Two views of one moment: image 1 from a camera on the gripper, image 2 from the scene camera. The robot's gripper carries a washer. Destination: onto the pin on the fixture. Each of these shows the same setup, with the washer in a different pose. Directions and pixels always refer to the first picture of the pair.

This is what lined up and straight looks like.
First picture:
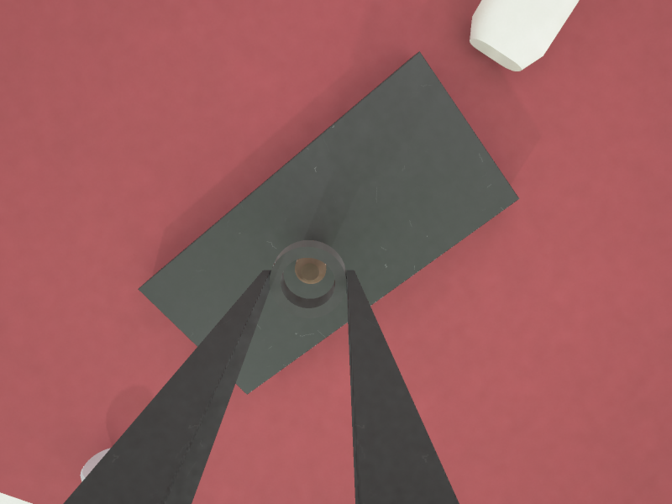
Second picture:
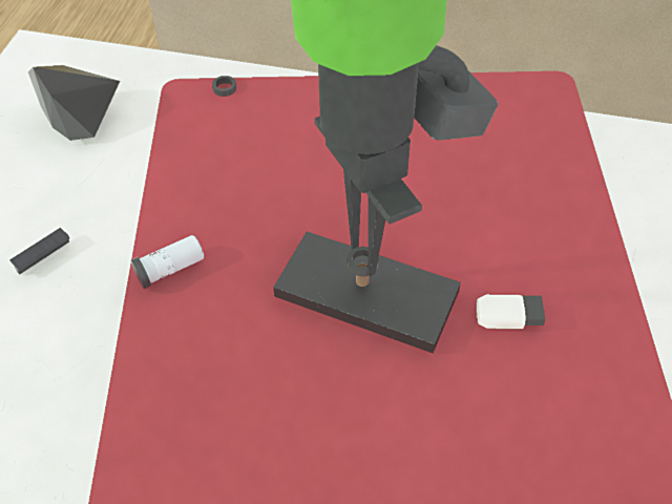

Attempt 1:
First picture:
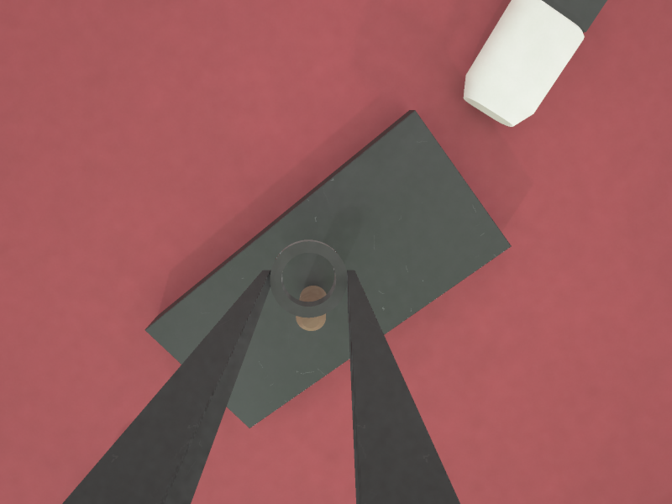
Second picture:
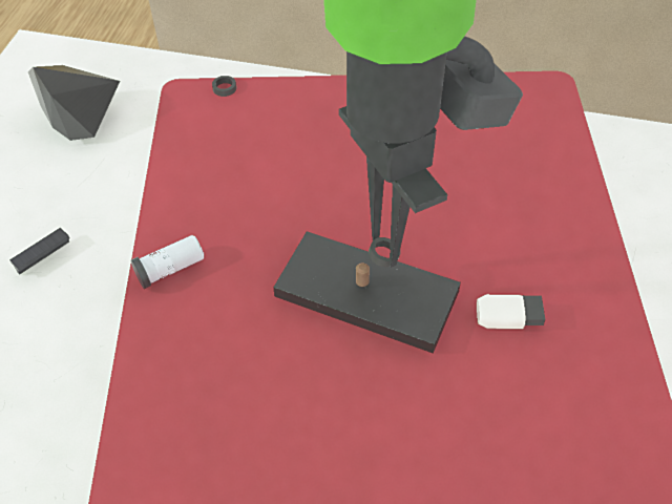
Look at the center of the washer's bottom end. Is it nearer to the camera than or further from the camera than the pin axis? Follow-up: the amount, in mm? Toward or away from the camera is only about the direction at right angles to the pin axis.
Nearer, 15.6 mm
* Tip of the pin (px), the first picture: (310, 320)

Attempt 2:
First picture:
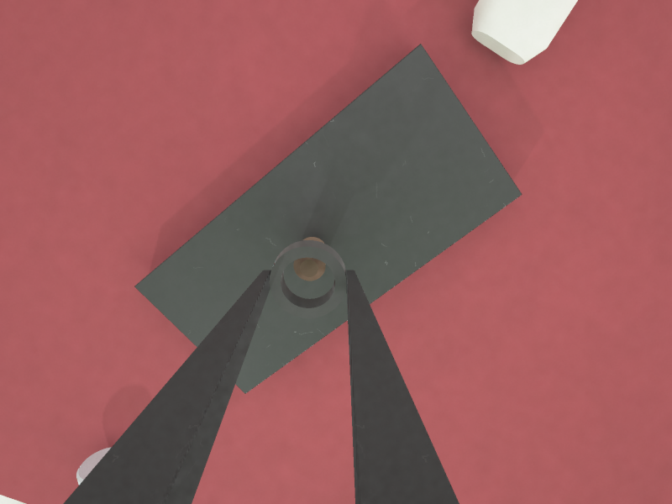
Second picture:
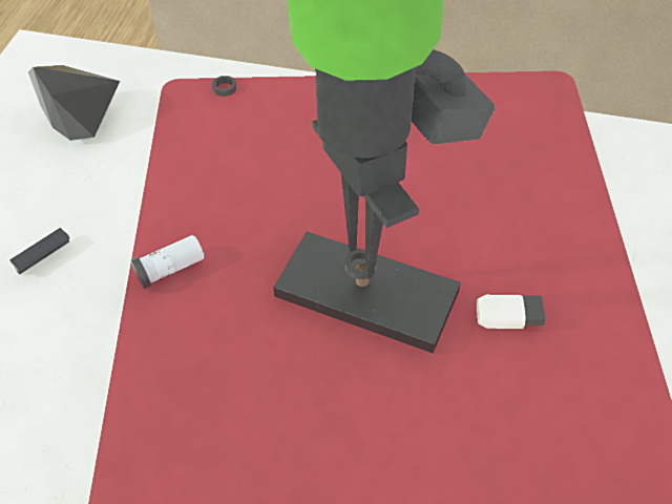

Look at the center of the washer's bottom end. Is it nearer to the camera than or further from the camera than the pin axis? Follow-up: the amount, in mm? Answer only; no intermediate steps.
Further, 1.7 mm
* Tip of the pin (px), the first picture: (309, 268)

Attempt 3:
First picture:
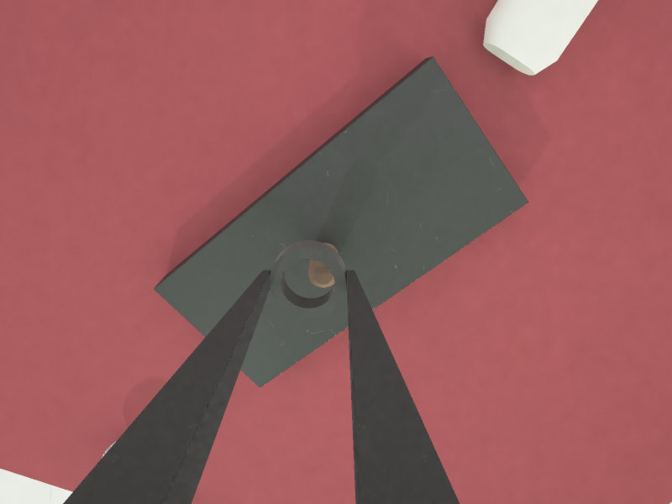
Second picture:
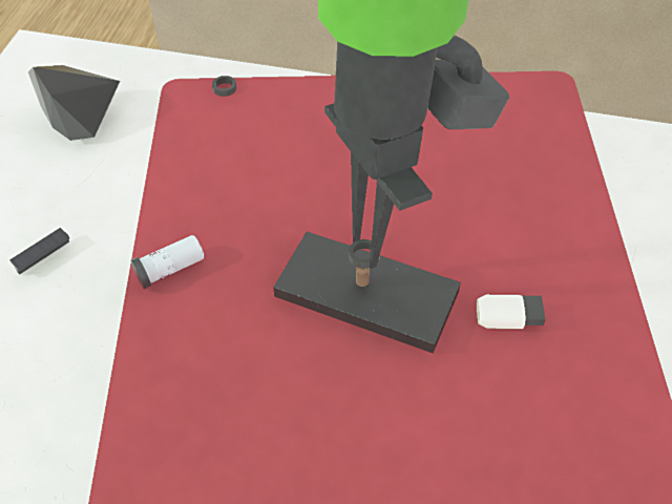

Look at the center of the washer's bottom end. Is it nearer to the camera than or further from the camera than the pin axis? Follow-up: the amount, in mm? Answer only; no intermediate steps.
Nearer, 2.4 mm
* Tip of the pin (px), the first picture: (323, 276)

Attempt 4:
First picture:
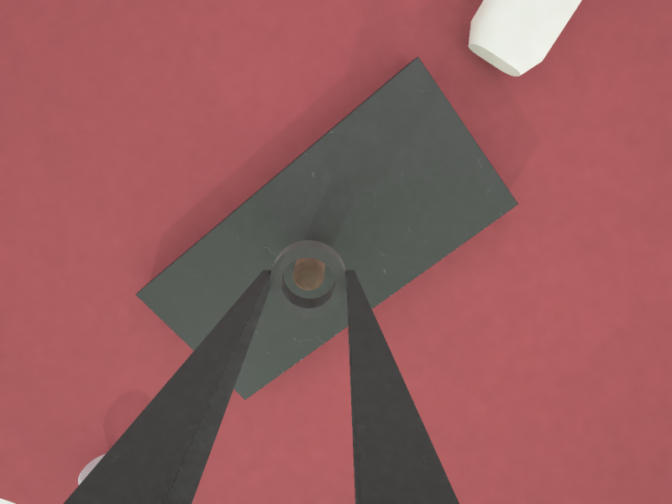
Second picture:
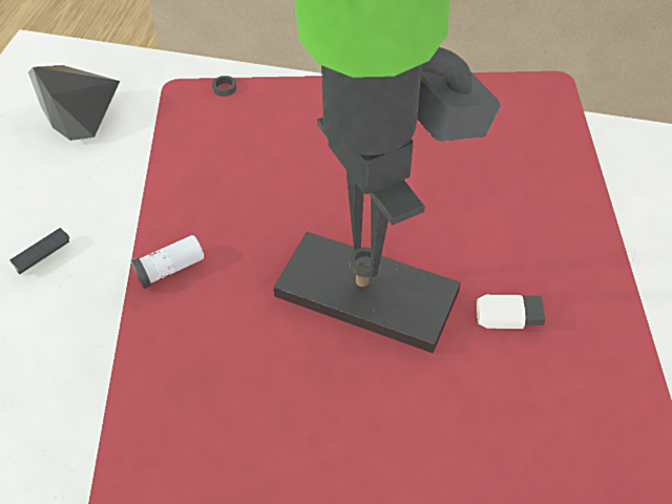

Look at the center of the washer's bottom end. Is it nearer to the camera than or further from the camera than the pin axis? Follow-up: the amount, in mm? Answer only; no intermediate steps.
Nearer, 1.6 mm
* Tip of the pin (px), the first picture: (307, 278)

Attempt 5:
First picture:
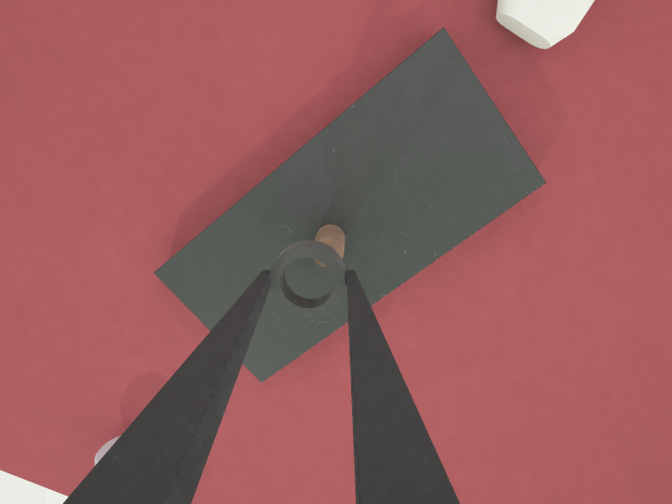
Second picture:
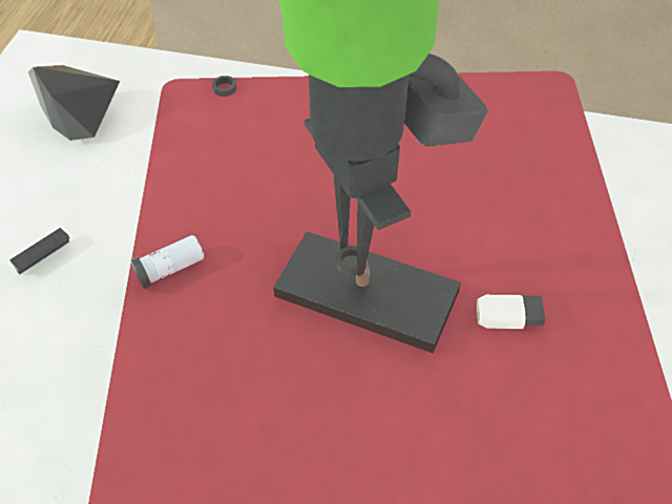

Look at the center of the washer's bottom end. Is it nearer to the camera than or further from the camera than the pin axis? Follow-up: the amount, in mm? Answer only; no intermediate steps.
Further, 6.9 mm
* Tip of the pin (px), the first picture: (327, 254)
